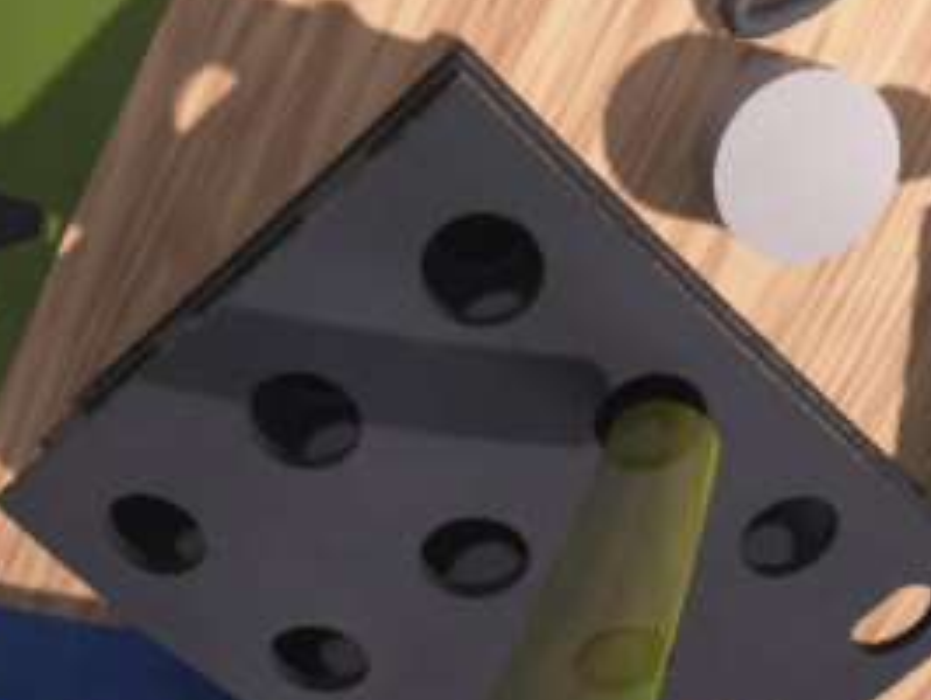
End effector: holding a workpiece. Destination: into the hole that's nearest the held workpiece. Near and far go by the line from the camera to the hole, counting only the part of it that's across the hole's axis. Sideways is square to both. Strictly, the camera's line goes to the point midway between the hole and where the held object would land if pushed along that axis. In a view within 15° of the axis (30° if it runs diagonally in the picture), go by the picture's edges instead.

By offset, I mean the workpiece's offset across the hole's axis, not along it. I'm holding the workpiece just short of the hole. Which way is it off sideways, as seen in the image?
Right.
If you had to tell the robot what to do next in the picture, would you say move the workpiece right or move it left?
I'd say move it left.
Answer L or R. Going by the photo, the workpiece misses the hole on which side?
R
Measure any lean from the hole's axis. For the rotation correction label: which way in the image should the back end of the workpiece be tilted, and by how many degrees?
Right, 21°
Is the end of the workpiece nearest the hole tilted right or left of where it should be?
right
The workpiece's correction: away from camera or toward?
Away from the camera.
